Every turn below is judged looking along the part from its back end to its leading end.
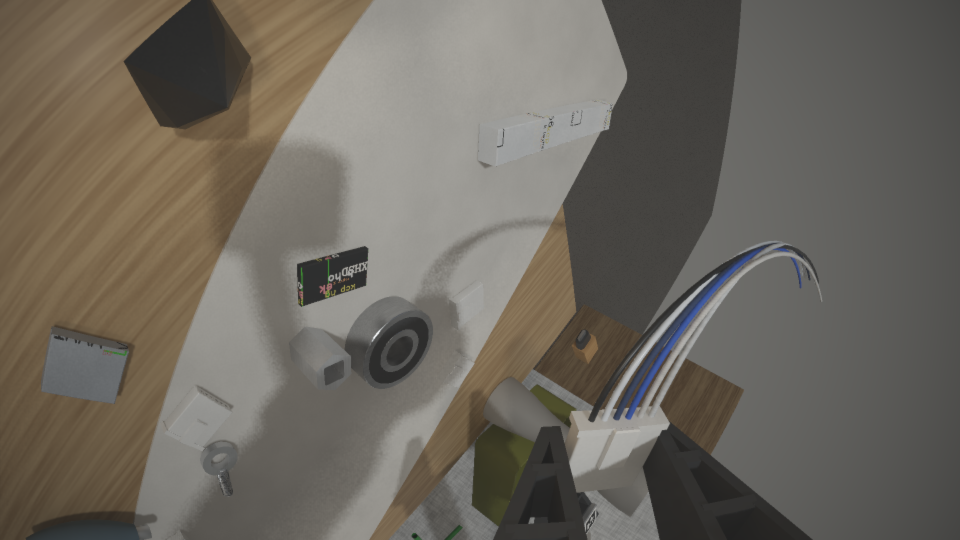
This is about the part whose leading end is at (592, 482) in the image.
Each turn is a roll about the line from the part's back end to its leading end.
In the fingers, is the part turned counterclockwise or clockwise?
Counterclockwise
